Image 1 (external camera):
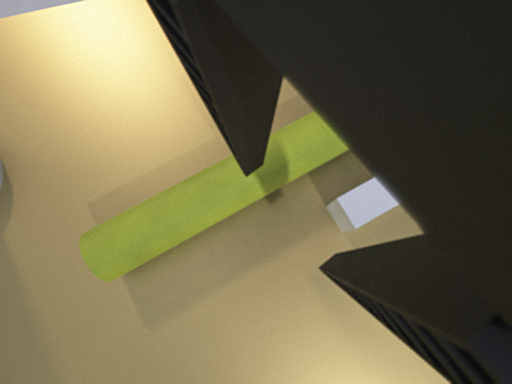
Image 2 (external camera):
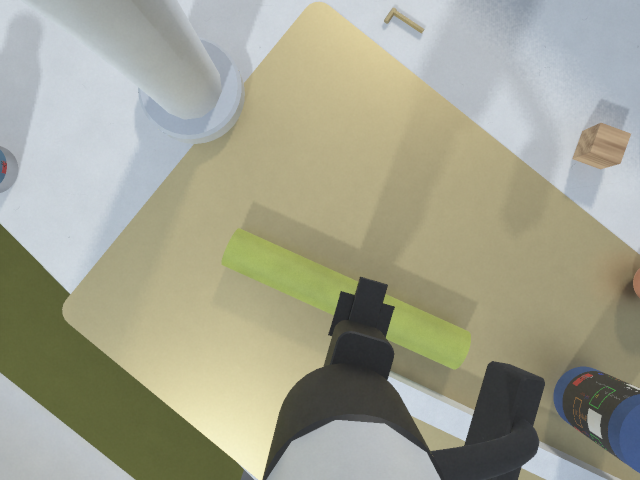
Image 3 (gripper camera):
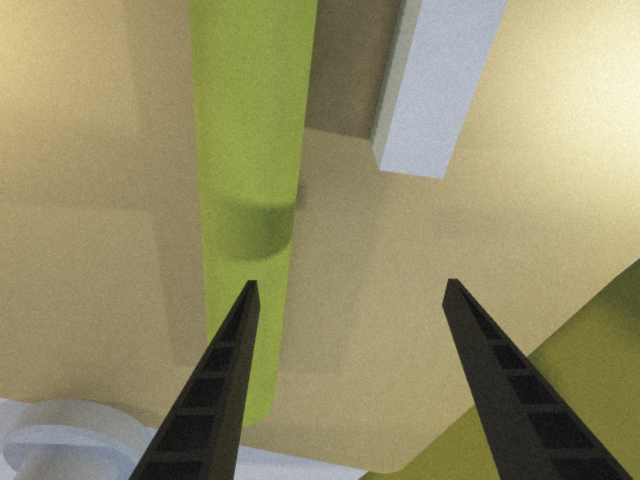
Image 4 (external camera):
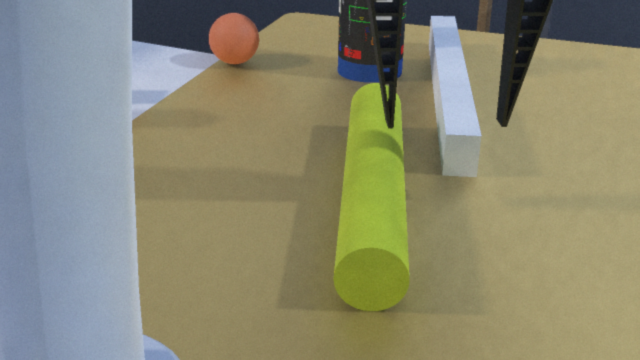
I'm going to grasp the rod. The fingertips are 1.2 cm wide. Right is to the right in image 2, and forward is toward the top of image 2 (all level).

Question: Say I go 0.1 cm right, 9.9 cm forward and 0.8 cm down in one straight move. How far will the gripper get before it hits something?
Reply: All the way
